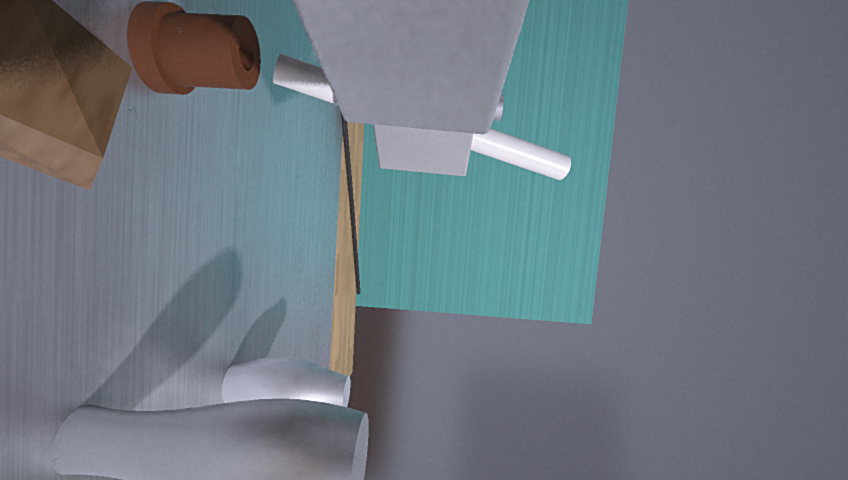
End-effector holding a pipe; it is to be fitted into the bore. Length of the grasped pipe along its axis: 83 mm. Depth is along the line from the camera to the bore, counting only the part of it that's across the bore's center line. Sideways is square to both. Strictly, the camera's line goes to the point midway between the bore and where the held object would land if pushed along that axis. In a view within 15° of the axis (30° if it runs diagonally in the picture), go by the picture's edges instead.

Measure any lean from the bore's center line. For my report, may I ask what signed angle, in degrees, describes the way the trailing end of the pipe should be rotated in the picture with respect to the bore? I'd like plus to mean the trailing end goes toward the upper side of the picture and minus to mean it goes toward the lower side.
+16.5°
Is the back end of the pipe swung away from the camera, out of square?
Yes
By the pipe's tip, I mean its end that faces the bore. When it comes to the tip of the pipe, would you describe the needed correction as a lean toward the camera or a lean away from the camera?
Away
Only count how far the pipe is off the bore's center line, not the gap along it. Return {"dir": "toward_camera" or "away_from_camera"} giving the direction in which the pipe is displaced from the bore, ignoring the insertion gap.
{"dir": "away_from_camera"}
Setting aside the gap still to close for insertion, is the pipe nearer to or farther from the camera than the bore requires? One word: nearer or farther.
farther
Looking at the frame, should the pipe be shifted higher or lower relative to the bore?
Higher
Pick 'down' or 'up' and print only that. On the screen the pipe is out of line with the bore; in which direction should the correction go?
up
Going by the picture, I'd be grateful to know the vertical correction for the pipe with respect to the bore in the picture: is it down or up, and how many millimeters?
Up, 3.0 mm
